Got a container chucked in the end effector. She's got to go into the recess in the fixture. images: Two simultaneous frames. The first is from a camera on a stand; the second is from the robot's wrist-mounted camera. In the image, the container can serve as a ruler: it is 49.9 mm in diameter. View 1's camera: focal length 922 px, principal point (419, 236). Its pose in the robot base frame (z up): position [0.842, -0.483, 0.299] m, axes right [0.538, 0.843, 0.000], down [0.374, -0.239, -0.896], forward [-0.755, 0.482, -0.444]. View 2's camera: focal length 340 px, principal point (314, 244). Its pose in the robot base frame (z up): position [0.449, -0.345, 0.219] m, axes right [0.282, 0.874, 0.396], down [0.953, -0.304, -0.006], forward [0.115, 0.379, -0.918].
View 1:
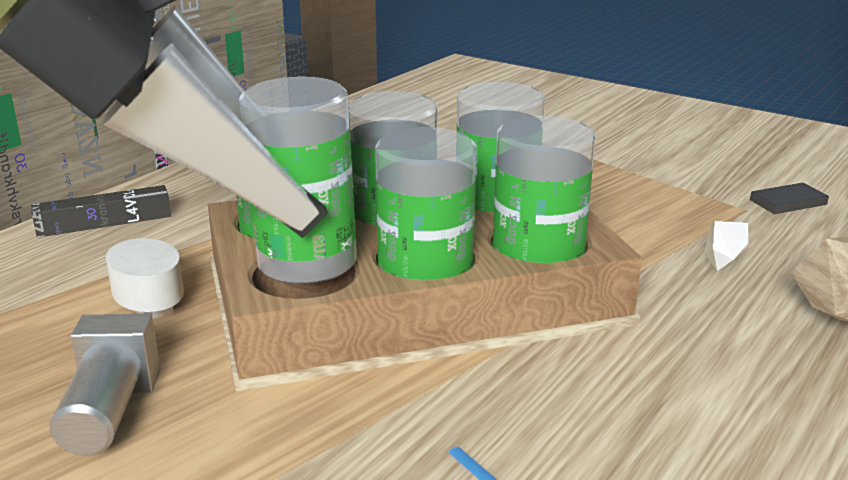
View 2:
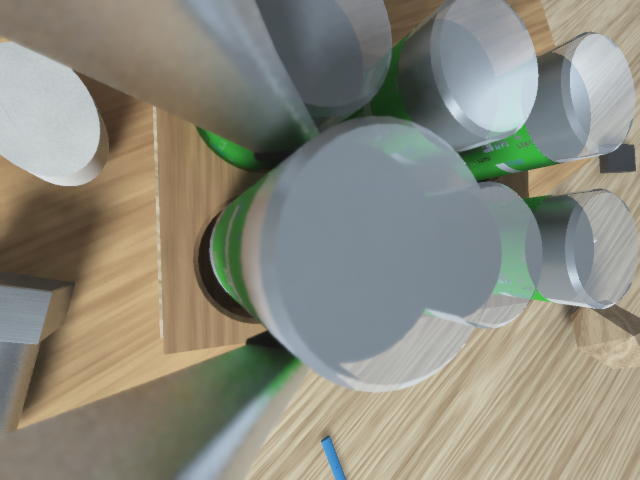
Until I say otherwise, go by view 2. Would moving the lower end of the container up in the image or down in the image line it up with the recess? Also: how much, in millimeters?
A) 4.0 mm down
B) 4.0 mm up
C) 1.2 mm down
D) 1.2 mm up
A
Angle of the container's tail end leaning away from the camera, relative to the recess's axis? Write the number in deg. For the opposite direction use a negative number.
-1
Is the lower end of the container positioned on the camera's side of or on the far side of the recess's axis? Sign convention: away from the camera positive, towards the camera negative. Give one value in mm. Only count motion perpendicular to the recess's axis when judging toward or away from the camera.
+2.4
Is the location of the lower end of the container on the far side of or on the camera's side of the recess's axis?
far side
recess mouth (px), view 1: (303, 270)
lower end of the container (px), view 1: (307, 261)
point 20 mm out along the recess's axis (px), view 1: (301, 235)
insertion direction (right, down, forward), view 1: [0.00, 0.90, 0.44]
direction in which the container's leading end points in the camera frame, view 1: [0.02, 0.89, 0.45]
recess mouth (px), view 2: (262, 257)
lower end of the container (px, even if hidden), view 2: (270, 248)
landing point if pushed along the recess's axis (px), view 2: (268, 248)
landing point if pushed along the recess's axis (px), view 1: (308, 266)
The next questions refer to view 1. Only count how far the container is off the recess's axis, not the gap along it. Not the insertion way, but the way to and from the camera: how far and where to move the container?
4.1 mm closer to the camera
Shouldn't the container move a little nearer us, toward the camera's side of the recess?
Yes
